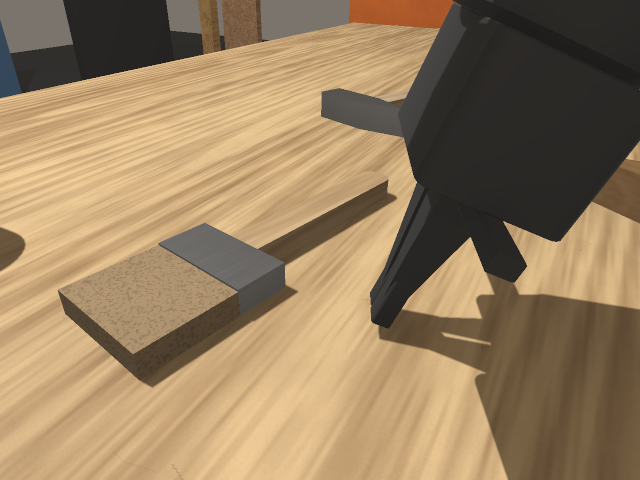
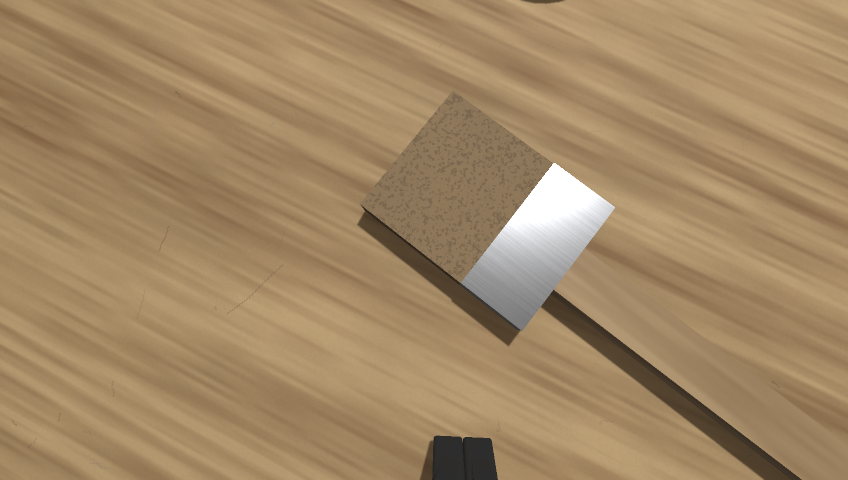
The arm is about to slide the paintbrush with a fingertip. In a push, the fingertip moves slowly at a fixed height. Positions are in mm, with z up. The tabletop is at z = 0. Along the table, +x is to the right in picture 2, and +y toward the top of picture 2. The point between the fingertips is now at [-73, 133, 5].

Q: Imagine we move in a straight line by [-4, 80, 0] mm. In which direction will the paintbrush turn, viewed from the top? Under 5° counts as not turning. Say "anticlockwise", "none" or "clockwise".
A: clockwise
